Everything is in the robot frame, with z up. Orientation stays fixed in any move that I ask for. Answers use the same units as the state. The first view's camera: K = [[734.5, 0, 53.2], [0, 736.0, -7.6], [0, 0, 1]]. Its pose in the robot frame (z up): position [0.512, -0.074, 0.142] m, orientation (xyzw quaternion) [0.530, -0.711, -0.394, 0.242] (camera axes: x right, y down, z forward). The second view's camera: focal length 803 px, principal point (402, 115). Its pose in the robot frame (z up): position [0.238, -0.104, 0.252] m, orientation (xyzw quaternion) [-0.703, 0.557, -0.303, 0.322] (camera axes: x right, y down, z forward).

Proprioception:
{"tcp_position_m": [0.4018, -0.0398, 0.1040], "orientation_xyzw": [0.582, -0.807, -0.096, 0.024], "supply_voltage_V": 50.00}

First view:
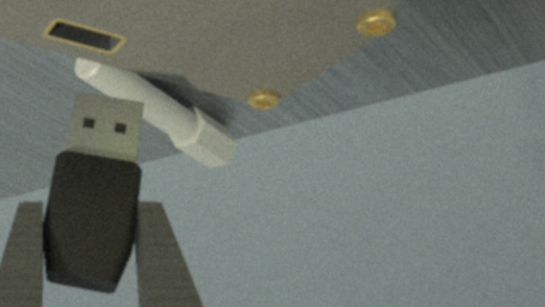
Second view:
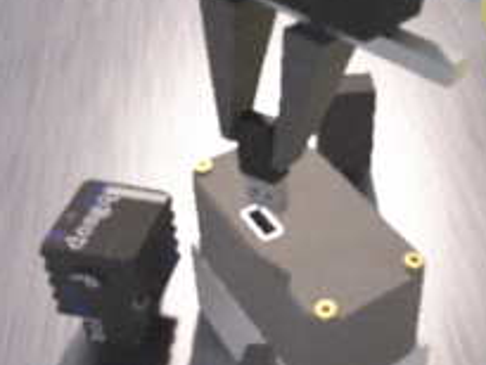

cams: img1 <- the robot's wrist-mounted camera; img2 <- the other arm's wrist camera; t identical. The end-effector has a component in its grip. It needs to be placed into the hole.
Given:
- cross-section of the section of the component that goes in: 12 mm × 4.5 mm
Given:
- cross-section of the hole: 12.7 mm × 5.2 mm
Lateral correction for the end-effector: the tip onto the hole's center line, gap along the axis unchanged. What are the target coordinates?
[0.4057, -0.0360, 0.1040]

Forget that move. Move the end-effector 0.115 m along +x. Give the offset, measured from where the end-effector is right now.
[0.1150, 0.0000, 0.0000]
